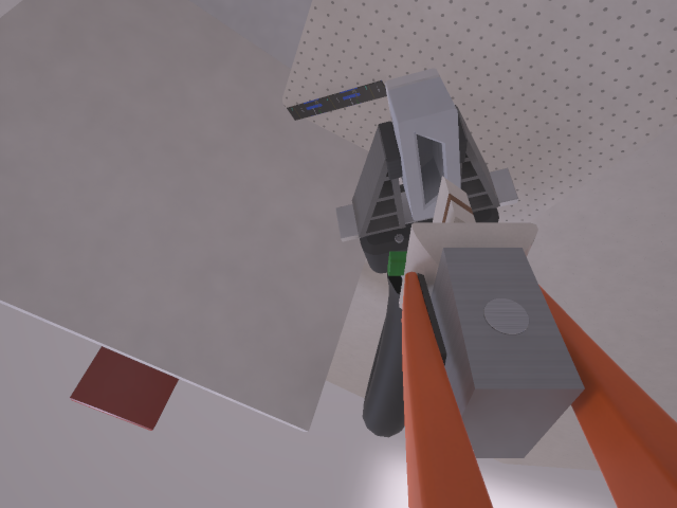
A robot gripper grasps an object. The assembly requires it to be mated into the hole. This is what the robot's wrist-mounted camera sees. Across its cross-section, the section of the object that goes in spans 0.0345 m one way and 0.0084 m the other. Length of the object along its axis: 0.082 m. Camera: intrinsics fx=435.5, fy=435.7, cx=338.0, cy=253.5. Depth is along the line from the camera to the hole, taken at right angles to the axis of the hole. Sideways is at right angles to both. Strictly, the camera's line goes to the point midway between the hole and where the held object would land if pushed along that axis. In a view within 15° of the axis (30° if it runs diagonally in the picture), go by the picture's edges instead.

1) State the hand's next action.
Swing the object's back end 3° to the right and 3° away from the viewer, pivoting on its leading end. Roll it 14° anticlockwise, as seen from its back end. Shift the object 2.7 mm toward the viewer. Then guide it straight in.
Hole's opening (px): (432, 171)
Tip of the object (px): (444, 204)
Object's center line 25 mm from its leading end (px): (457, 254)
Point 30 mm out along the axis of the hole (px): (452, 224)
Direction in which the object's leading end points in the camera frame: [0.00, -0.72, 0.69]
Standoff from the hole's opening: 17.1 mm
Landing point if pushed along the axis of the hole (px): (434, 176)
